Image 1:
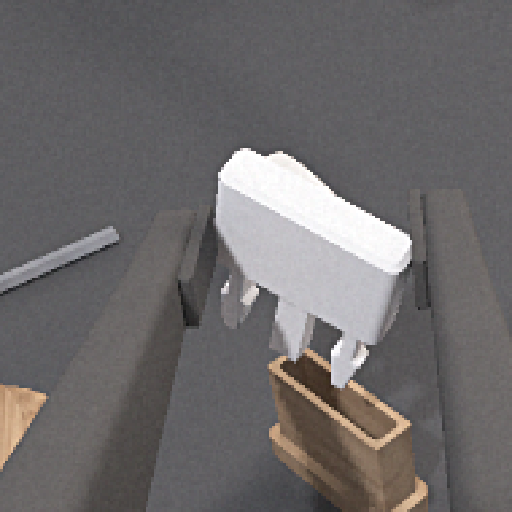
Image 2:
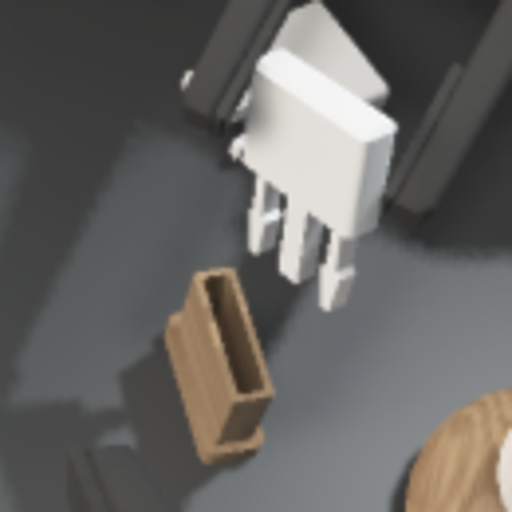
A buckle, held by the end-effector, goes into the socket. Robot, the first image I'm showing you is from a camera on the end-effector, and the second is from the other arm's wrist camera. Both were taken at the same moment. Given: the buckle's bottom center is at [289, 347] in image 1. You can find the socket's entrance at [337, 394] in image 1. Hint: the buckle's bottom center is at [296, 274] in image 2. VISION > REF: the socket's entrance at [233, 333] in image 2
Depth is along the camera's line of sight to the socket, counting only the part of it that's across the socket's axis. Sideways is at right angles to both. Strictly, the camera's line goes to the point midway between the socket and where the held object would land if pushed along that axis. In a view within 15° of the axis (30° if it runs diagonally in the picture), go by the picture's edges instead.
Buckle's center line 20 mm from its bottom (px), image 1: [304, 275]
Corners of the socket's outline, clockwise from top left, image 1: [276, 366], [300, 350], [400, 424], [376, 442]
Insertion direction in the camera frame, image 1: [0.04, 0.72, 0.69]
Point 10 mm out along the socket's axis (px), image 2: [244, 304]
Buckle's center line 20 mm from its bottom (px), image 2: [310, 178]
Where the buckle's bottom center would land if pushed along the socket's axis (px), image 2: [273, 326]
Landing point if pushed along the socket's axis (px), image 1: [302, 419]
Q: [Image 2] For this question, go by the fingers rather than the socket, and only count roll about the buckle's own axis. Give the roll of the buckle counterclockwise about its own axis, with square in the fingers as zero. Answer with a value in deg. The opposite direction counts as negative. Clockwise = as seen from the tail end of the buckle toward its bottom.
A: -31
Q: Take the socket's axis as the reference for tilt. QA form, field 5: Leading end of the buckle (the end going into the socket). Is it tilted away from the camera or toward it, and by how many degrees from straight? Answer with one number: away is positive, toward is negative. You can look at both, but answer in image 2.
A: -15°
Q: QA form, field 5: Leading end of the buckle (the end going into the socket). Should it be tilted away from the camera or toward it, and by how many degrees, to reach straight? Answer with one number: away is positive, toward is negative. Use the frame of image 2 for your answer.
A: 15°
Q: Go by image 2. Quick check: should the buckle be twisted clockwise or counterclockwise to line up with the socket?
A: clockwise
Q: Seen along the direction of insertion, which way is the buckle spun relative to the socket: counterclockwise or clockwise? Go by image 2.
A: It's spun counterclockwise.
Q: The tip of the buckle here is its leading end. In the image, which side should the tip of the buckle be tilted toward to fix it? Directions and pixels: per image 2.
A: Left
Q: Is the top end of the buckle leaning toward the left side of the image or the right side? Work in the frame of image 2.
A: Left side
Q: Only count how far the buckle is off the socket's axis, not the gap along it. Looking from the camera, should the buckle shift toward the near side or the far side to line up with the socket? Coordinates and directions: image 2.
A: Near side
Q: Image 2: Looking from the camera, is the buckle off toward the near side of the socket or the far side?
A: Far side
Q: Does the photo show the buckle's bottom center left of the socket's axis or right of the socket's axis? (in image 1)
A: Left
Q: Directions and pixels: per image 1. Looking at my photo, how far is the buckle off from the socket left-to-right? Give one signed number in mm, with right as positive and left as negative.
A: -7 mm
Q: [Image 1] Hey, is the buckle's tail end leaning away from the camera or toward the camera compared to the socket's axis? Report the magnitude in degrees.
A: 16° toward
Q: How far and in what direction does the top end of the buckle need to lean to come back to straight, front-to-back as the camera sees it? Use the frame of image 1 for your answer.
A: 16° away from the camera
